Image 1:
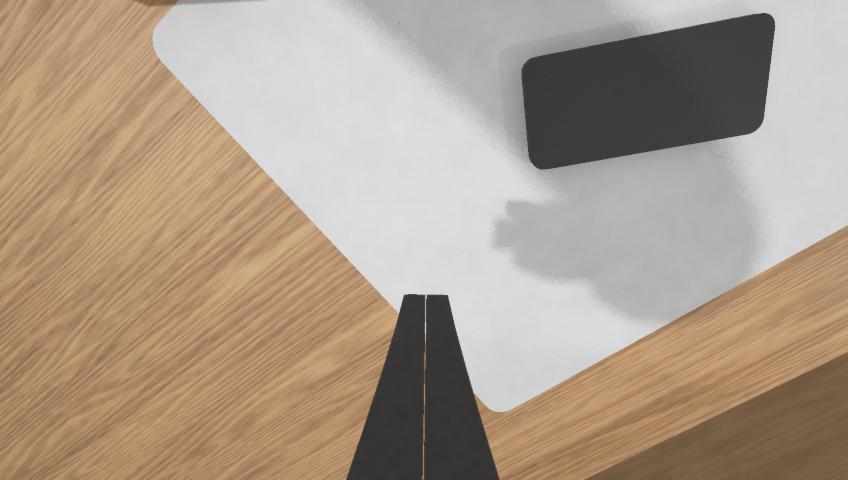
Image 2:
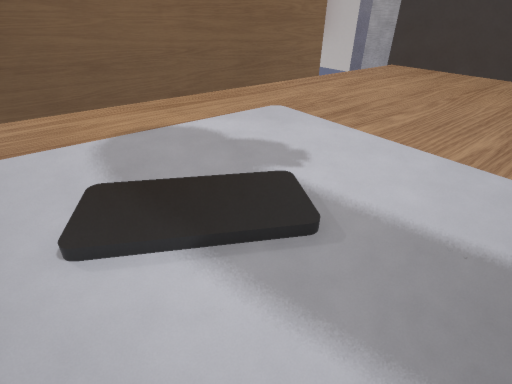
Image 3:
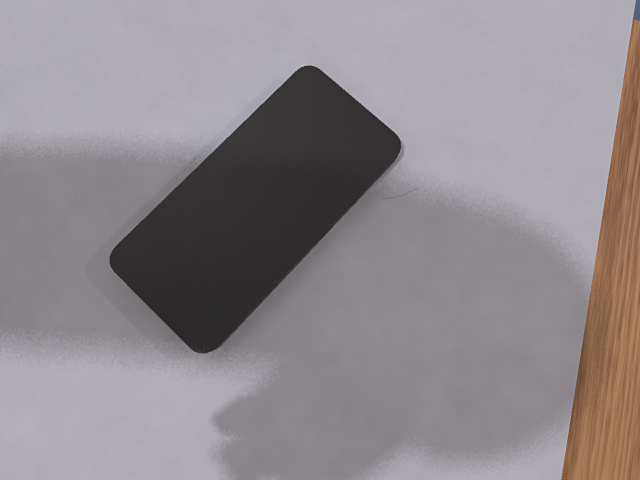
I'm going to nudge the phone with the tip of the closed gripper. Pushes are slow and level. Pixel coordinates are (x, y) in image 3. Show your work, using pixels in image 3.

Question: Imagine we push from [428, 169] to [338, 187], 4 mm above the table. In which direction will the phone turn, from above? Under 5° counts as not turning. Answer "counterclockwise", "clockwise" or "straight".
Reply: Center of mass: [260, 202]
The line of the push goes through the center of mass.
The fingertip meets that side 54° from head-on, so it slides along it, and the force ends up right of the center of mass.
That turns it counterclockwise.
Answer: counterclockwise
